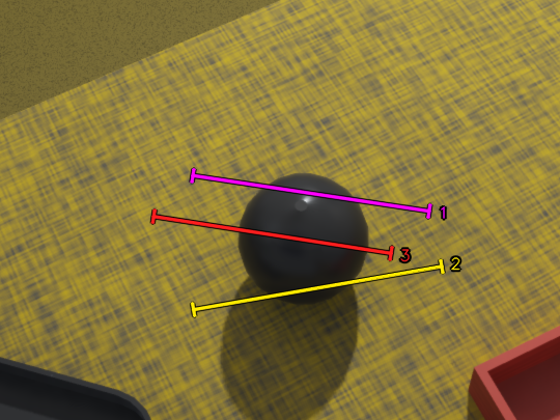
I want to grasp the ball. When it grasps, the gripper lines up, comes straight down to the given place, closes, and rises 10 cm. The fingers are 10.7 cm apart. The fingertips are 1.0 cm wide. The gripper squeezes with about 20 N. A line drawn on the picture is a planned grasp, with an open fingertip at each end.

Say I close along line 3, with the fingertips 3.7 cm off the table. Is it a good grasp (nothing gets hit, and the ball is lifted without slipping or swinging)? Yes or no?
Yes
